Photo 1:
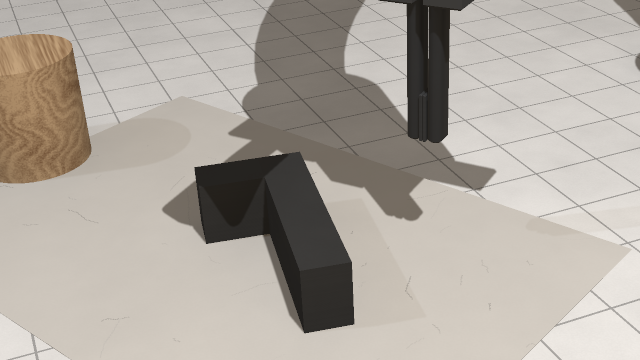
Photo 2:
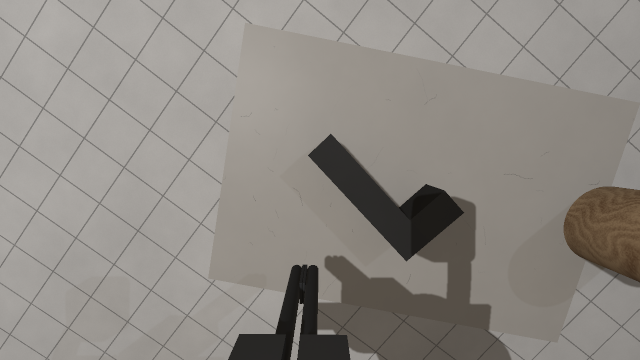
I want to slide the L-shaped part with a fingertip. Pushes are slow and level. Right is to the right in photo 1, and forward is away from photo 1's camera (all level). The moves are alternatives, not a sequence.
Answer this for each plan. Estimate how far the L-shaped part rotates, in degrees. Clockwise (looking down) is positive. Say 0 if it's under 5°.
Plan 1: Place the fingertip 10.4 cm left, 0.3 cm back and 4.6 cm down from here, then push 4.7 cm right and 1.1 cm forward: 23
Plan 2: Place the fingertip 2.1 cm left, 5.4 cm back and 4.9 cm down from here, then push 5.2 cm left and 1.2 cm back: 30
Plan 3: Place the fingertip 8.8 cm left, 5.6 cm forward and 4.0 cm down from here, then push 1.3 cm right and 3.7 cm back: 0
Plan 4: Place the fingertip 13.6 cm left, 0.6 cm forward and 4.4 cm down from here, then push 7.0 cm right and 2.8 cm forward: 38
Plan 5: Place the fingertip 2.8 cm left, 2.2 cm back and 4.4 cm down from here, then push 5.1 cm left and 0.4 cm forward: 32
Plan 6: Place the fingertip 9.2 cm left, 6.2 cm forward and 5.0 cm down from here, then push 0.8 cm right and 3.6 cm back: 0
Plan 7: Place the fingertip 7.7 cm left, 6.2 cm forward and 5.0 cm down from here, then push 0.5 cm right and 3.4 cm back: 0
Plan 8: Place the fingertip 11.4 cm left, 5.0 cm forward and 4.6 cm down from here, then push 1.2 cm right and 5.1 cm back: -23
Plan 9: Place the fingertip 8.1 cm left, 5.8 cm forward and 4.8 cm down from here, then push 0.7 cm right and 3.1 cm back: 0
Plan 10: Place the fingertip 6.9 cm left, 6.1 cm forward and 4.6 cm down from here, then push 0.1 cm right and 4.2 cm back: 0
